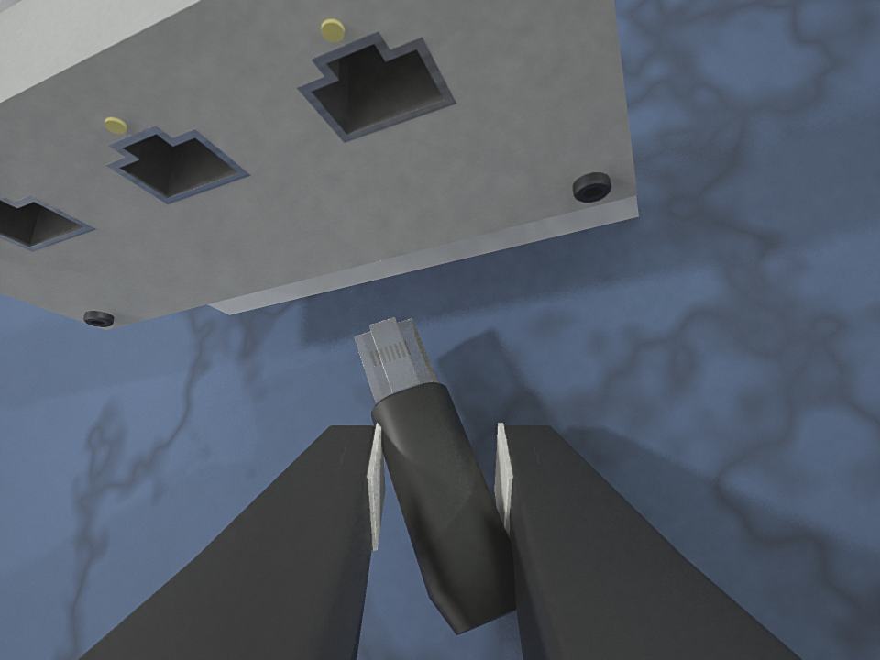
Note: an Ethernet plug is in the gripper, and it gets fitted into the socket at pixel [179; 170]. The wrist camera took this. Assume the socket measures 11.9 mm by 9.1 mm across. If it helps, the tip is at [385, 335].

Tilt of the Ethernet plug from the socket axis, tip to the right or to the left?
Left

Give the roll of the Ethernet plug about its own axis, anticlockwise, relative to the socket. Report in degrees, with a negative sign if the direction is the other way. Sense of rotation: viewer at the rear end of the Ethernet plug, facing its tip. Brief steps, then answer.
Across its tip, its midline runs from [356, 344] to [413, 326]
Matched to the socket, that would run from [360, 349] to [410, 320]
So it's rolled about 23° clockwise
Answer: -23

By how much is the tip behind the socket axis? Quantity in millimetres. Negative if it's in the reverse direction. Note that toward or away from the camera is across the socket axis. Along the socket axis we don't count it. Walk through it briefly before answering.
Tip at [385, 335], socket at [179, 170]
Gap along the axis ≈ 5.3 mm
Pushed straight in, it lands at [384, 310]
Its miss has a component of 115.9 px away from the viewer
Scale that way ≈ 3.05 px/mm
Offset = 115.9 / 3.05 = 38.0 mm
Answer: +38.0

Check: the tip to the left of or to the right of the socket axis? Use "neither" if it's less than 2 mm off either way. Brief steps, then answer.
Tip at [385, 335], socket at [179, 170]
Gap along the axis ≈ 5.3 mm
Pushed straight in, it lands at [384, 310]
Its miss has a component of 199.4 px to the right
Scale that way ≈ 6.47 px/mm
Offset = 199.4 / 6.47 = 30.8 mm
Answer: Right

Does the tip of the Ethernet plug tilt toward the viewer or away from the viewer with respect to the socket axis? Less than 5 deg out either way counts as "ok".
Away

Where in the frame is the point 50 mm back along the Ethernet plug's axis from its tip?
[483, 605]

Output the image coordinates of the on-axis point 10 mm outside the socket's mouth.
[168, 242]

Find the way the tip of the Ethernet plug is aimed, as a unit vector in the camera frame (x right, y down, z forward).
[-0.34, -0.79, 0.50]

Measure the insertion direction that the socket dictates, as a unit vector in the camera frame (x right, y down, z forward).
[-0.04, -0.93, 0.36]

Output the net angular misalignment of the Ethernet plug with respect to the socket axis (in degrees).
20 deg
